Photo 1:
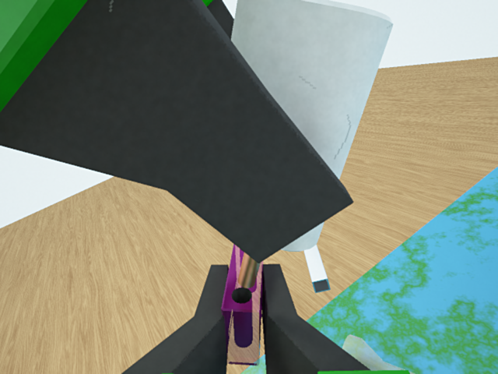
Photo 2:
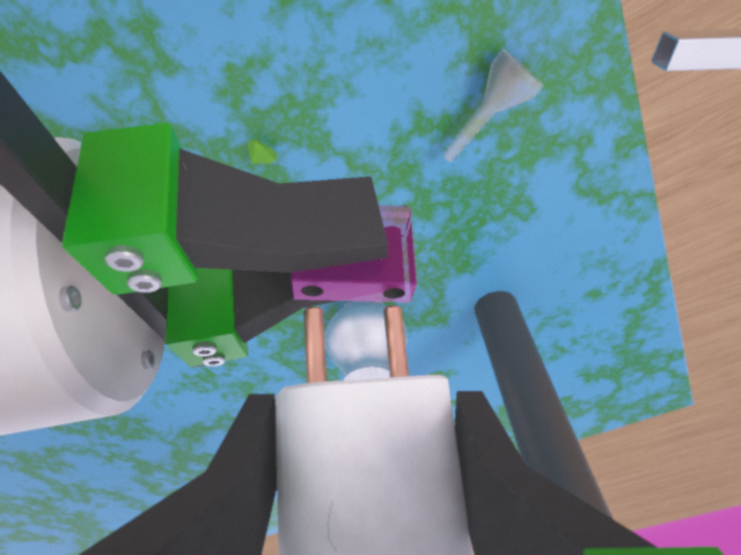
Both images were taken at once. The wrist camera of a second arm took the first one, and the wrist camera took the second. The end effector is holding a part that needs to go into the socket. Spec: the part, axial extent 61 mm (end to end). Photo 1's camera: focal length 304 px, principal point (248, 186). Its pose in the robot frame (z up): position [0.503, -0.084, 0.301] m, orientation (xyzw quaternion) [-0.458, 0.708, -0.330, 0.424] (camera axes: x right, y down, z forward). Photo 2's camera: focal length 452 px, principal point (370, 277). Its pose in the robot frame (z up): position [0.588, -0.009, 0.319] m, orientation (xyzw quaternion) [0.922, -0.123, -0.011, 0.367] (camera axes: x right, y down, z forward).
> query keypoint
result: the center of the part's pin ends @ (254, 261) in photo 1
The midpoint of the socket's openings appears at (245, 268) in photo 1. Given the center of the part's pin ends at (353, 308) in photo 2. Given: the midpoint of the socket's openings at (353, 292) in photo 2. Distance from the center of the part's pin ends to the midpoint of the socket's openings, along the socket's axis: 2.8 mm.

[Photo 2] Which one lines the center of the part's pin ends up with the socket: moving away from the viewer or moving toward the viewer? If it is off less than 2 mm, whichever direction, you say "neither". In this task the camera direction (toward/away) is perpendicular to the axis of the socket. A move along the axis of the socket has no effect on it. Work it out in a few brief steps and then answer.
Photo 2: tip at (353, 308), socket at (353, 292)
Photo 1: tip at (254, 261), socket at (245, 268)
Let g be the gap along the axis, d the offset away from photo 2's camera, and s the offset to the right in photo 2
s ≈ 0.0 mm
In photo 2 it looks 3.7 mm out along the axis: 0.88 g + 0.48 d = 3.7
In photo 1 it looks 2.6 mm across the axis (right is positive): 1.0 d + 0.05 s = 2.6
Solving: g = 2.8 mm, d = 2.6 mm
Answer: toward
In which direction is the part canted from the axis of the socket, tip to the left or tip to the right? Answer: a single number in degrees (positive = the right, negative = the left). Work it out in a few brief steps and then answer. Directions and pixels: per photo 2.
Tip at (353, 308)
30 mm back along its center line: (364, 444)
If it were straight, that would be at (353, 442)
The difference has a component of 11.4 px to the right
At about 4.86 px/mm, that's 11.4 / 4.86 = 2.3 mm
Its tail end leans asin(2.3 / 30) = 4° that way, so its tip points to the left
Answer: -4
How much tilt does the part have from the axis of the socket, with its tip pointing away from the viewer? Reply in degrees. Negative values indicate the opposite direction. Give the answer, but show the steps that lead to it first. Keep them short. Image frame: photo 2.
If it were straight, the part would be seen about 63° from end-on
It's seen about 75° from end-on
Its tail end leans 75 - 63 = 12° away from the viewer, so its tip points toward the viewer
Answer: -12
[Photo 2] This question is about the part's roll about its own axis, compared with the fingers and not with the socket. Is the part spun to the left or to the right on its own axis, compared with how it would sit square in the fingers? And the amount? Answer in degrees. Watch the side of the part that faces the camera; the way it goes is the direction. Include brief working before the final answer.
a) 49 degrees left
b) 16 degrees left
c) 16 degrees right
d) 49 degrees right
Across its tip, its midline runs from (303, 308) to (400, 307)
Square in the fingers, that would run from (303, 312) to (402, 303)
So it's rolled about 16° to the right
Answer: c
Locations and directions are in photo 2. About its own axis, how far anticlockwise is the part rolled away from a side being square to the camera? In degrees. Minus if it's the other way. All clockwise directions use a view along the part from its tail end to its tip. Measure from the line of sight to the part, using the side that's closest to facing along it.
-15
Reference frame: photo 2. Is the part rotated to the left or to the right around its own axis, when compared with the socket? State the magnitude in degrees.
right, 10 degrees
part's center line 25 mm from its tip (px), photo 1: (275, 180)
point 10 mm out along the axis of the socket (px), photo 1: (244, 240)
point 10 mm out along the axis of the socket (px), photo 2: (353, 332)
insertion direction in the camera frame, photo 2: [-0.02, -0.86, 0.51]
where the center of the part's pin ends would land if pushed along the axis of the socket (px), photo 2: (353, 297)
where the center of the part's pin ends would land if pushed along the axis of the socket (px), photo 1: (254, 268)
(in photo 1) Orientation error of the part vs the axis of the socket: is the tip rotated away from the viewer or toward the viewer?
toward
